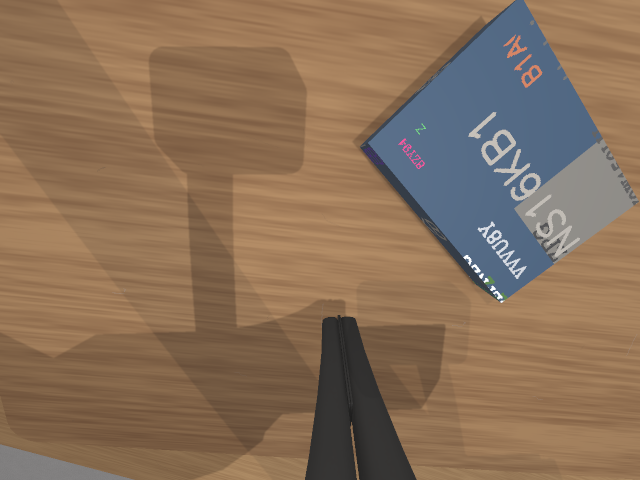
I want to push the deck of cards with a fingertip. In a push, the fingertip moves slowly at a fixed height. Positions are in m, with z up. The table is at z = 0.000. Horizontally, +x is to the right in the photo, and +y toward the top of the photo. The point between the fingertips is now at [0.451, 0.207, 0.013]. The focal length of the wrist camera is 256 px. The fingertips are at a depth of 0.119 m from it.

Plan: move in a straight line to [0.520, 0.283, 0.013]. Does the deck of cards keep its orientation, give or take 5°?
Yes

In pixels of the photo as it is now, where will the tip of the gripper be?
[519, 154]

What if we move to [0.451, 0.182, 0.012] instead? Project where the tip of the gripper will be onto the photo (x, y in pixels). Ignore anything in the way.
[336, 367]

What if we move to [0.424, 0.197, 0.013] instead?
[280, 344]
